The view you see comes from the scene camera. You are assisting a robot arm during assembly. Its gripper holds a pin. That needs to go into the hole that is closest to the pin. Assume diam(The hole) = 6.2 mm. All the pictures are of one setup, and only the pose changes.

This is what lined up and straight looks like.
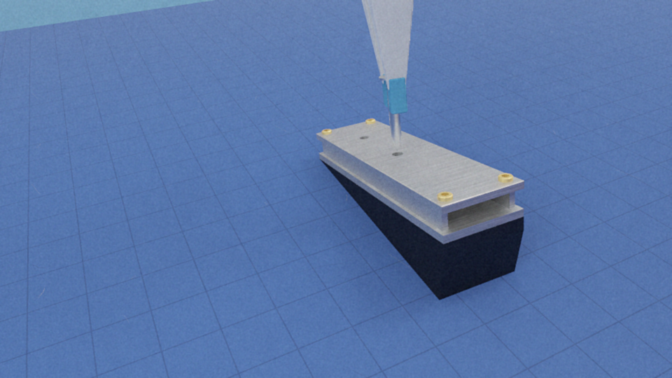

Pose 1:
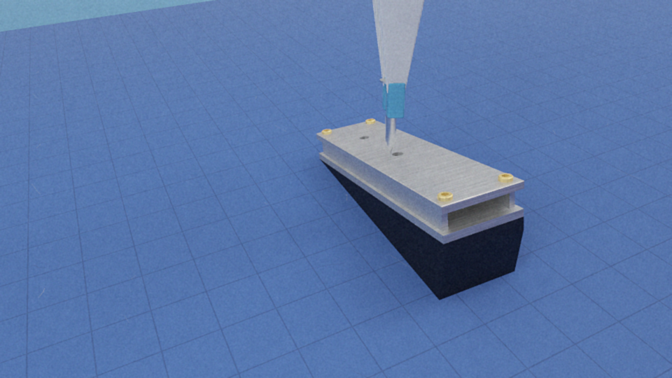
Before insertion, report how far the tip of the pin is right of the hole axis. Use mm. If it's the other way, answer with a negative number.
-4.2
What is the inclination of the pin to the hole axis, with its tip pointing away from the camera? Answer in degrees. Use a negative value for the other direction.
0
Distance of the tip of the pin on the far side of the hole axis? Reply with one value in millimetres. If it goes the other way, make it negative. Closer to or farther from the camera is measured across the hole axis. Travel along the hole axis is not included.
-0.7
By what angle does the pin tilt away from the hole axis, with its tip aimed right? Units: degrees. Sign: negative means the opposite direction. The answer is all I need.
-7
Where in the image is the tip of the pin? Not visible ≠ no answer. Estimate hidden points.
(389, 154)
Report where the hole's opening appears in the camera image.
(397, 154)
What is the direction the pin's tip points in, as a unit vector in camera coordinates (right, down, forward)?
[0.01, 0.92, 0.39]
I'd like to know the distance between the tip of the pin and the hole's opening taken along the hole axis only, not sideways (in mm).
0.5
